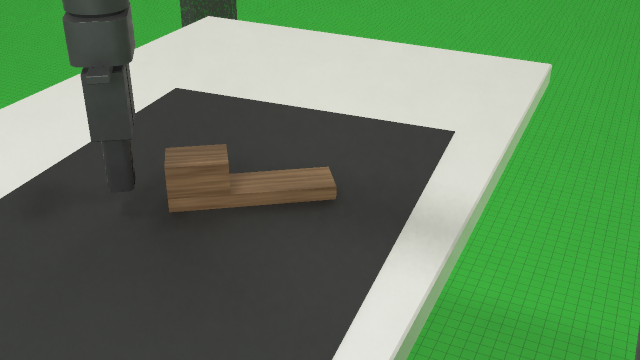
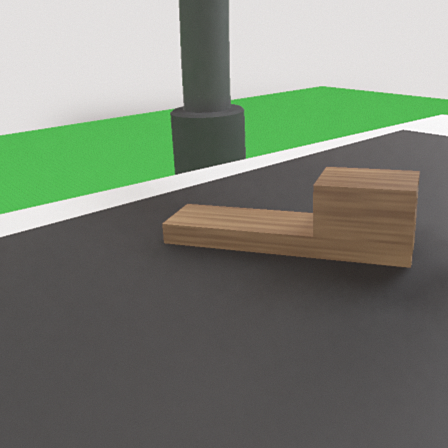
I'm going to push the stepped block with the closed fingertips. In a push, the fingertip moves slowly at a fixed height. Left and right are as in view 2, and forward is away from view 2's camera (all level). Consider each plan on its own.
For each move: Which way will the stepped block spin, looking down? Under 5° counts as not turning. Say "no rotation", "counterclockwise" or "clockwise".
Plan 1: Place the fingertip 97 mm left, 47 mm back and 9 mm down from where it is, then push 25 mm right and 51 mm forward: counterclockwise
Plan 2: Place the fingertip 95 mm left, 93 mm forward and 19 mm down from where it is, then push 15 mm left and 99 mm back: counterclockwise
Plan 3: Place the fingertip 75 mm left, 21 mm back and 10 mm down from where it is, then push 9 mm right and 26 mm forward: counterclockwise
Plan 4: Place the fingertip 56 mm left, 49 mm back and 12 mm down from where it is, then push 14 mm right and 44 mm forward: counterclockwise
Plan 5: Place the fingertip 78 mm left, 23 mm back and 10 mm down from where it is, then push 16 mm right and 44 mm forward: counterclockwise
